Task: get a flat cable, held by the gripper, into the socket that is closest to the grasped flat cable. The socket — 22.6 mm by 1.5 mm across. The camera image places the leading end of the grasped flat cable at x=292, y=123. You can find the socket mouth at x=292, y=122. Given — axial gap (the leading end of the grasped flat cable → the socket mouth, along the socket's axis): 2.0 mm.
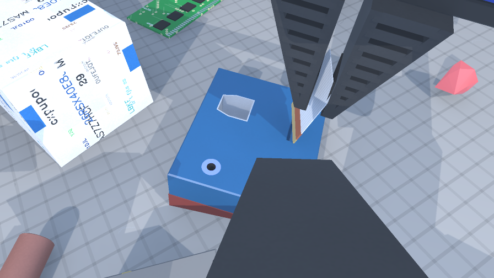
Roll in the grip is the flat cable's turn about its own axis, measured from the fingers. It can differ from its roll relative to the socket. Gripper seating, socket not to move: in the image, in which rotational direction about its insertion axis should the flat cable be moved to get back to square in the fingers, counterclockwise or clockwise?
Clockwise

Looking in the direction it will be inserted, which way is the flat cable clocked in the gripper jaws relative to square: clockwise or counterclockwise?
Counterclockwise

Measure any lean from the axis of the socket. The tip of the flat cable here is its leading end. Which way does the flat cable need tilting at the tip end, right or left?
Right

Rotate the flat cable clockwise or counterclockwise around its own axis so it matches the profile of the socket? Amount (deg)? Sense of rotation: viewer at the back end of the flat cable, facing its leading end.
clockwise, 16°

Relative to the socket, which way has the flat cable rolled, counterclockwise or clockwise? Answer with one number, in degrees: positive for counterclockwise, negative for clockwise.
+16

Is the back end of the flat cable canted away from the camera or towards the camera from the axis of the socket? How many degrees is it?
towards, 6°

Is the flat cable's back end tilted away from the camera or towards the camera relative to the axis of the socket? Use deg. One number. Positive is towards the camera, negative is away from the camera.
+6

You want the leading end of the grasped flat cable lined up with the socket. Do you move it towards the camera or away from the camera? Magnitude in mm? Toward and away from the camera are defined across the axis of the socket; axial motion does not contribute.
away, 2 mm

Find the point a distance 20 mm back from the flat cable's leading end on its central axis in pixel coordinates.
x=309, y=101

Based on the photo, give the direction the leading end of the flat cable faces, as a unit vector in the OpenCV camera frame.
[-0.26, 0.44, 0.86]

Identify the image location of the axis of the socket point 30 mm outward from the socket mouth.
x=307, y=78

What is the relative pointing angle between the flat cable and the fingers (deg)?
13°

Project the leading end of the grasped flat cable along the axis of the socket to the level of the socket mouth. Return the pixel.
x=291, y=125

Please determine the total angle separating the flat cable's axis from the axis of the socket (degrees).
13°
